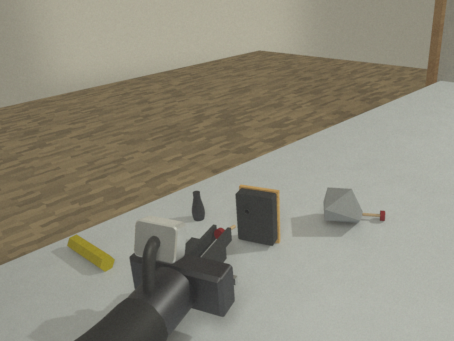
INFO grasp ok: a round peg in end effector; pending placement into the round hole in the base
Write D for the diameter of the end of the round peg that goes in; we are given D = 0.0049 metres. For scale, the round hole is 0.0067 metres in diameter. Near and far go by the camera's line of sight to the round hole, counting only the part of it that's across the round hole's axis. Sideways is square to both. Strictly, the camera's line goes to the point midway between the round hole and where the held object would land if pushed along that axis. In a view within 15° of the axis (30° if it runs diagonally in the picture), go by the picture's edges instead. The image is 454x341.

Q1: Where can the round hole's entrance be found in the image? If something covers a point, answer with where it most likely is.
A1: (246, 211)
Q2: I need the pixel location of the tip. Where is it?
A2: (234, 226)
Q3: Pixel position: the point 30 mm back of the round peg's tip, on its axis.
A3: (220, 234)
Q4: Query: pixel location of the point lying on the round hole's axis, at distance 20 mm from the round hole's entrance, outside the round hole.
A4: (241, 218)
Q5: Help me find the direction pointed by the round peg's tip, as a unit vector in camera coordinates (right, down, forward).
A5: [0.63, -0.25, 0.74]
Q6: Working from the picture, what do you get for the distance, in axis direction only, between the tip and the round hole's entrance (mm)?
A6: 43 mm
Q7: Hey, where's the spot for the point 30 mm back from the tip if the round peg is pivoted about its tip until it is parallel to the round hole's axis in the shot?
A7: (225, 237)
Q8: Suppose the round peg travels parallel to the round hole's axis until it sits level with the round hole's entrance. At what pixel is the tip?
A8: (246, 211)
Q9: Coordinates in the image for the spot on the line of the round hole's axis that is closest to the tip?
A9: (234, 226)
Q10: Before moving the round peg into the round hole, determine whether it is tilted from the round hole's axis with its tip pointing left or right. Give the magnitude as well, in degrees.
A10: right, 14°
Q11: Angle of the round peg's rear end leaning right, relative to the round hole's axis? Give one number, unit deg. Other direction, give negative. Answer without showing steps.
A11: -14
